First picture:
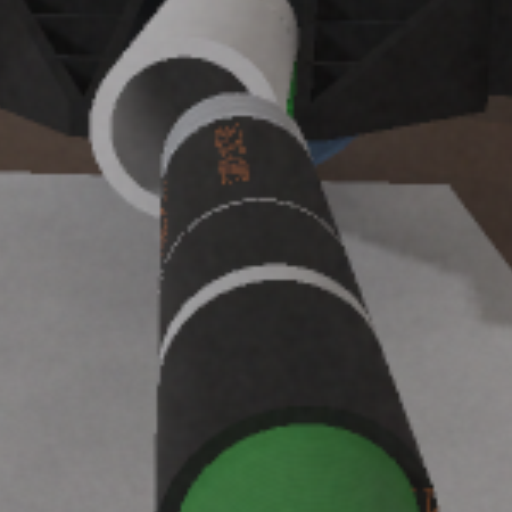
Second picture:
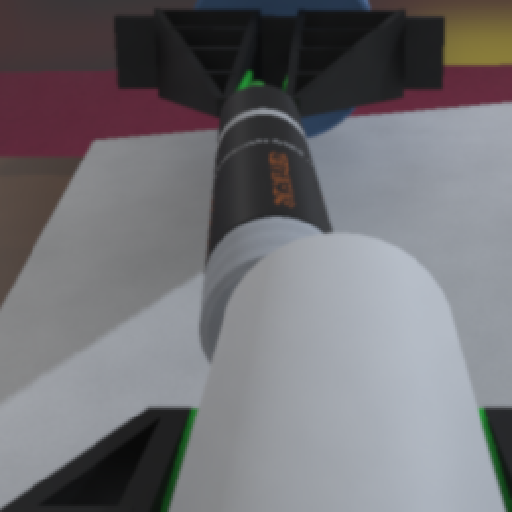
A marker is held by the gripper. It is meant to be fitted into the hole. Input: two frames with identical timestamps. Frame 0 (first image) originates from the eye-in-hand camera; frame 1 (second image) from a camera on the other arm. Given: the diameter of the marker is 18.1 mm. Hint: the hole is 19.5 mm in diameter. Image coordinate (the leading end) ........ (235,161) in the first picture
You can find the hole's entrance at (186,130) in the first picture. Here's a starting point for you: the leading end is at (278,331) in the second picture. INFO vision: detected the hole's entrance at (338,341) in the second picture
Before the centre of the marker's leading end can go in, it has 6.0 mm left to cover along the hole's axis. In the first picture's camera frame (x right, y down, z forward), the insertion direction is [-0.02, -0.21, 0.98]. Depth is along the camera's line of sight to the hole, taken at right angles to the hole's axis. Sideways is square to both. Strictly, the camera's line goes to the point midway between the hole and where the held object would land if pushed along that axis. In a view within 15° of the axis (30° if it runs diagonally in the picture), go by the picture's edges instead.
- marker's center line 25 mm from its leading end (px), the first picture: (246,226)
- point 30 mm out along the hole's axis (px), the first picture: (154,202)
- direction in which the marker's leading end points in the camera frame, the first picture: [-0.15, -0.21, 0.97]
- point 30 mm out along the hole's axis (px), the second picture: (338,227)
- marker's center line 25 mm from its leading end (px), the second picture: (270,239)
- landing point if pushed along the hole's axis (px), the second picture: (274,361)
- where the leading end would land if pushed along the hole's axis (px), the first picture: (238,148)

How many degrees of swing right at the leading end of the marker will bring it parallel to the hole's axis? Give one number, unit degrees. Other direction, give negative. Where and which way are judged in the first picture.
7

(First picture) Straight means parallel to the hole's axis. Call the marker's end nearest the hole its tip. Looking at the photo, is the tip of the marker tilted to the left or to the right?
To the left.

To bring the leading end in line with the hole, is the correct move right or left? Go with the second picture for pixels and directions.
right

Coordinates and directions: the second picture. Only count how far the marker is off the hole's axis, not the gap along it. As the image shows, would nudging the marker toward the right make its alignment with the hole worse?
No
